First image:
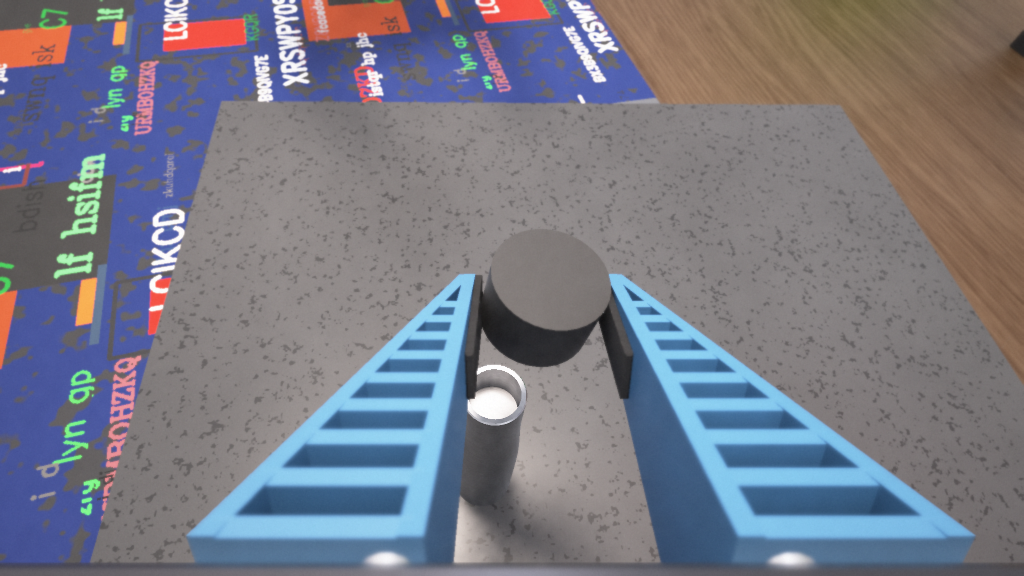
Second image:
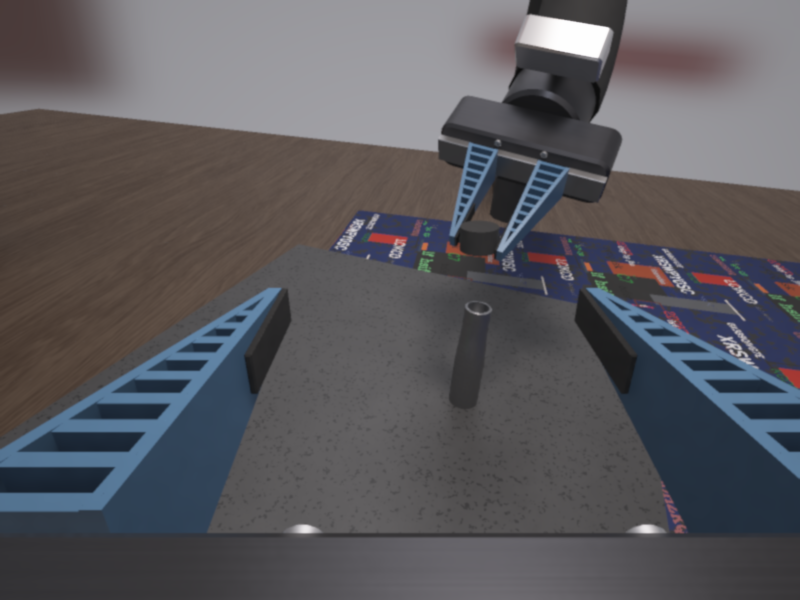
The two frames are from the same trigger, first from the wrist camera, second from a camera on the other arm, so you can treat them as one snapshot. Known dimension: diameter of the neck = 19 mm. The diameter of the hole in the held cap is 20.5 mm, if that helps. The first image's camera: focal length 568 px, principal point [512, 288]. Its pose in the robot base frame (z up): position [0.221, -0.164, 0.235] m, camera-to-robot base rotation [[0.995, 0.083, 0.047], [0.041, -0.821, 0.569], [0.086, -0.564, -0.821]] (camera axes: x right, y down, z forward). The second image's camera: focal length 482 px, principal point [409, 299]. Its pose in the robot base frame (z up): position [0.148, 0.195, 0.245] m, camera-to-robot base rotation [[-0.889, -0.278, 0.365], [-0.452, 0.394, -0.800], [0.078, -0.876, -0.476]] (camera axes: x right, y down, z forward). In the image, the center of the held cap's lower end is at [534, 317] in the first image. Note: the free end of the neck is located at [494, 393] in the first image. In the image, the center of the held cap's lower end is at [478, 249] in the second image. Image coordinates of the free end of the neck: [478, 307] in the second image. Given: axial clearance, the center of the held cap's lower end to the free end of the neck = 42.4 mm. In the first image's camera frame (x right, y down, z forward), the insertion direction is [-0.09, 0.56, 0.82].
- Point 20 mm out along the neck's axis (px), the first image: [499, 361]
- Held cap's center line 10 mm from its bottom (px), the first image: [544, 293]
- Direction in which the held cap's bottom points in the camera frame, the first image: [-0.19, 0.56, 0.81]
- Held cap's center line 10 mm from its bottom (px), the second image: [479, 235]
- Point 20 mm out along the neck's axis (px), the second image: [482, 281]
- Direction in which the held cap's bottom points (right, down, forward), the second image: [0.02, 0.90, 0.44]
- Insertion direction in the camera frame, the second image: [-0.08, 0.88, 0.48]
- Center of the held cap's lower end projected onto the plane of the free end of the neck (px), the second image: [469, 305]
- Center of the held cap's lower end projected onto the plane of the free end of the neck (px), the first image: [517, 393]
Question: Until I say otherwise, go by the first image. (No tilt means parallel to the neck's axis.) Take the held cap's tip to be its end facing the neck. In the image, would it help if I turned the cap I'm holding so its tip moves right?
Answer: Yes
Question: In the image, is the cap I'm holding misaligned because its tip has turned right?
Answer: No
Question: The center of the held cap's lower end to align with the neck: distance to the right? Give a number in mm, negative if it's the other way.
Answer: -6.4
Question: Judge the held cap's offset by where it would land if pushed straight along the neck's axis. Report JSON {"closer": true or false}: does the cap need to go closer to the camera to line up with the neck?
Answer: {"closer": true}
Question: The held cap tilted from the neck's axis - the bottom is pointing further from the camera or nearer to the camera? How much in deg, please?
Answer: 1° nearer
